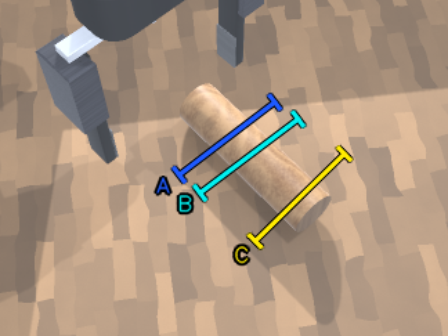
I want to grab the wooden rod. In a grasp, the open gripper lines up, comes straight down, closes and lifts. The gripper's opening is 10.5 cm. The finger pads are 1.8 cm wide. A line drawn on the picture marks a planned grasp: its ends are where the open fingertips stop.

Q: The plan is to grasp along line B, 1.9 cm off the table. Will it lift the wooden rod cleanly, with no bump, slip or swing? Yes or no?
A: Yes
